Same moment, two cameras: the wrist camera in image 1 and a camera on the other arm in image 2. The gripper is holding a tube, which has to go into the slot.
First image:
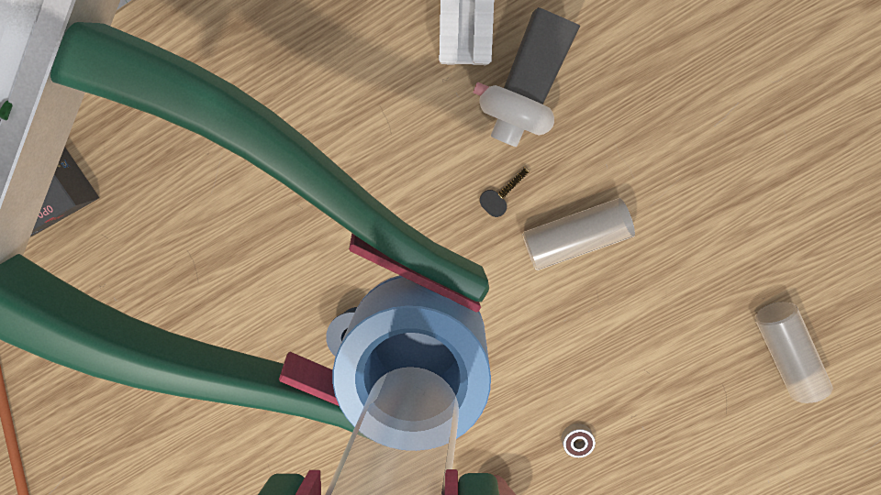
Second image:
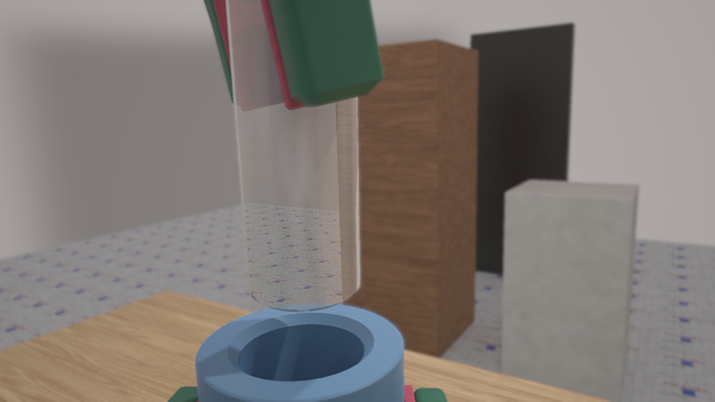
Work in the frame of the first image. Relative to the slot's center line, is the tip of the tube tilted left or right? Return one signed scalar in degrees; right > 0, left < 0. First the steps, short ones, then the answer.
Tip at [413, 408]
30 mm back along its center line: [393, 481]
If it were straight, that would be at [403, 484]
The difference has a component of 10.8 px left
At about 5.05 px/mm, that's 10.8 / 5.05 = 2.1 mm
Its back end leans asin(2.1 / 30) = 4° that way, so its tip points right
Answer: 4
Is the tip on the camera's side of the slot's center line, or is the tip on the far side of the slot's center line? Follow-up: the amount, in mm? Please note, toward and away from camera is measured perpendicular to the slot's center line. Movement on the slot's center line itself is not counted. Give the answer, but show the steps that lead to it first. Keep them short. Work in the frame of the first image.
The first image: tip at [413, 408], slot at [411, 381]
The second image: tip at [305, 288], slot at [301, 342]
Let g be the gap along the axis, d the offset away from the first image's camera, and s the offset to the right in the first image
s ≈ 1.4 mm
In the first image it looks 6.3 mm out along the axis: 0.46 g + 0.89 d - 0.01 s = 6.3
In the second image it looks 10.5 mm out along the axis: 0.9 g + 0.09 d + 0.43 s = 10.5
Solving: g = 10.8 mm, d = 1.5 mm
Answer: 1.5 mm to the far side
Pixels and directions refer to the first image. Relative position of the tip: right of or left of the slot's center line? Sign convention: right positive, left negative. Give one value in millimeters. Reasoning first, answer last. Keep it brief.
Tip at [413, 408], slot at [411, 381]
Gap along the axis ≈ 10.9 mm
Pushed straight in, it lands at [416, 387]
Its miss has a component of 5.3 px right
Scale that way ≈ 3.8 px/mm
Offset = 5.3 / 3.8 = 1.4 mm
Answer: 1.4
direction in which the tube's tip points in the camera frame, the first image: [0.09, -0.23, 0.97]
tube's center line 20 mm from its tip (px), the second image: [300, 193]
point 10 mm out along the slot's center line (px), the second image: [299, 295]
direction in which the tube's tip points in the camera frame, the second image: [0.02, 0.97, 0.25]
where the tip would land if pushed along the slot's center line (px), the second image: [307, 337]
